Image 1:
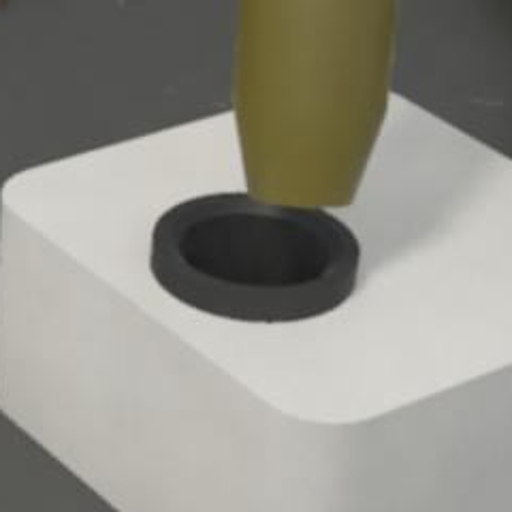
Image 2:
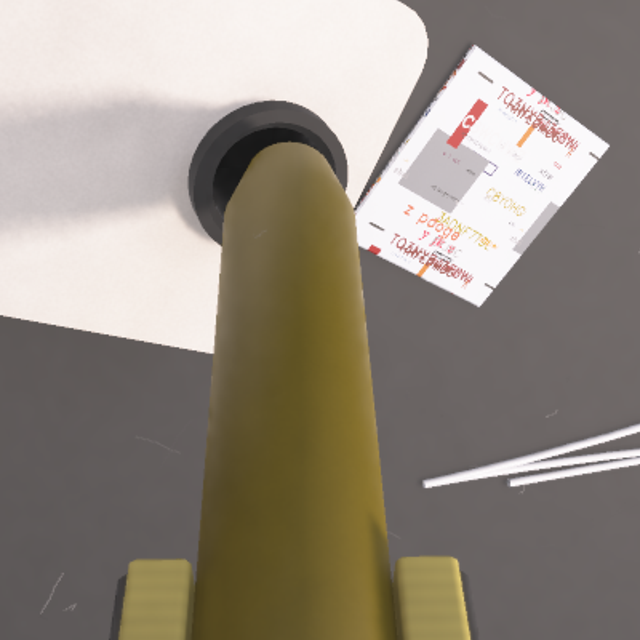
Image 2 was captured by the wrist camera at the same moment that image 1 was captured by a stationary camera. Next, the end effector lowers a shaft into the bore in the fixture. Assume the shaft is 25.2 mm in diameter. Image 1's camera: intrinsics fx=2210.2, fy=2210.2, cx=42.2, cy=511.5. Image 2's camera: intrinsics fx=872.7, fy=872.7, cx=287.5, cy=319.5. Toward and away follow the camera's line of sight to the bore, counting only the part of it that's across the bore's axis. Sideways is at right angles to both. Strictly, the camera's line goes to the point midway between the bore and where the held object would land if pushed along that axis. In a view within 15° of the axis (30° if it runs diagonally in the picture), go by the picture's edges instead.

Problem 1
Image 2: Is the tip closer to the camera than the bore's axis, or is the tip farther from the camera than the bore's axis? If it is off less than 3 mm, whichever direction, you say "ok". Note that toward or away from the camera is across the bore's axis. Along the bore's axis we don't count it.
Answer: Closer
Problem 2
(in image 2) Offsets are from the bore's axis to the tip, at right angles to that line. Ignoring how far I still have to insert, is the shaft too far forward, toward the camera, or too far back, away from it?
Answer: It's too far forward.
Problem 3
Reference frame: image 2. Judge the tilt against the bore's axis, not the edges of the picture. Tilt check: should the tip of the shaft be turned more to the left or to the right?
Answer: left
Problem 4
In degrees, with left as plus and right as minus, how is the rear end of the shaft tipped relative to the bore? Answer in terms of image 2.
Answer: +19.2°
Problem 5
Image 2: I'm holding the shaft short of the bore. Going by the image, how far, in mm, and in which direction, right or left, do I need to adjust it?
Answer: 3.9 mm, left
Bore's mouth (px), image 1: (256, 241)
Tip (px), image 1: (299, 198)
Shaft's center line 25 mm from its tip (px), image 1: (315, 43)
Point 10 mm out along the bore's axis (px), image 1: (262, 188)
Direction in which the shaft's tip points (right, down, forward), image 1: [-0.06, 0.95, 0.30]
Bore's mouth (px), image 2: (272, 187)
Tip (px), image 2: (289, 178)
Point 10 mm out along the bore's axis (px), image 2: (286, 208)
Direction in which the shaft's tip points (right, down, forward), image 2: [-0.01, -0.69, 0.72]
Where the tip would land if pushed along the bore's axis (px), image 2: (274, 157)
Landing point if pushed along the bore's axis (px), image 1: (292, 254)
